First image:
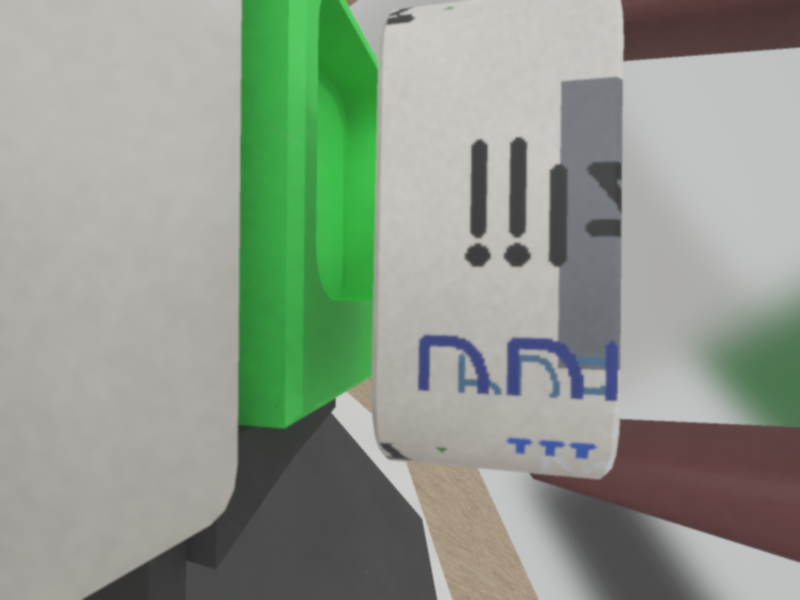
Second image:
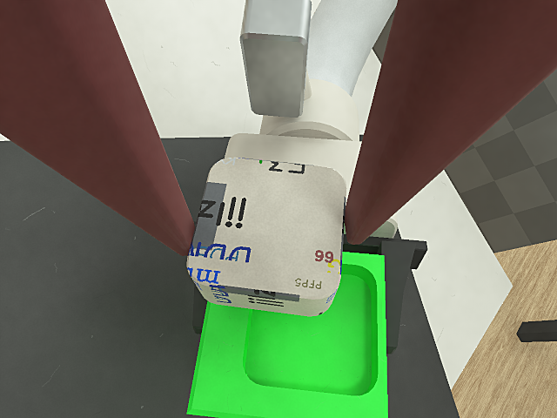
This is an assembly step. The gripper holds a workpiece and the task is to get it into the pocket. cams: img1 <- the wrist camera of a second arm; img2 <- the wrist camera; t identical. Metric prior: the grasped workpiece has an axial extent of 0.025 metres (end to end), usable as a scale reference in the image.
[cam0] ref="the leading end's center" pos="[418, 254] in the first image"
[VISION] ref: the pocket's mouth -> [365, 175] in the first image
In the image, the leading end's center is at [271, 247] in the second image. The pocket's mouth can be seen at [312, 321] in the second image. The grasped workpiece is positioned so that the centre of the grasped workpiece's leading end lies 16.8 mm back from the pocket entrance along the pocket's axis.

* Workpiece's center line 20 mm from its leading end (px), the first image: [546, 253]
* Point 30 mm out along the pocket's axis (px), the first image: [504, 168]
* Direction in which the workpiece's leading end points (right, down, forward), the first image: [-0.98, -0.01, 0.22]
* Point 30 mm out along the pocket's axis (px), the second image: [317, 301]
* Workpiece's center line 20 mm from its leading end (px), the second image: [270, 226]
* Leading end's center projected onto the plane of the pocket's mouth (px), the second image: [272, 262]
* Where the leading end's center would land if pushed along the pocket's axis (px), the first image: [321, 255]
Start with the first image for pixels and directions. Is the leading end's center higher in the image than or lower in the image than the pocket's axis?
Lower
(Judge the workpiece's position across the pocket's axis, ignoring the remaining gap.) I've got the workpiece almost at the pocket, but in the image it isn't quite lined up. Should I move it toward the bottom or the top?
top
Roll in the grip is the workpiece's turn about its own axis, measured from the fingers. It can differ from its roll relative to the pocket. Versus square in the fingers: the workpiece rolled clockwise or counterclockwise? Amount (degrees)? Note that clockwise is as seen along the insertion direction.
Clockwise, 11.5 deg
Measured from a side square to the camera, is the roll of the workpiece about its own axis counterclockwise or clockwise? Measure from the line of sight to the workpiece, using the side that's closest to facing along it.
Clockwise
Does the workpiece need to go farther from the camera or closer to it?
Farther from the camera, by 28.6 mm.
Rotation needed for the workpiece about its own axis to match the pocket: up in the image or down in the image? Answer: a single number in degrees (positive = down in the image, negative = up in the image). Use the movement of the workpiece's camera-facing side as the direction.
+1.8
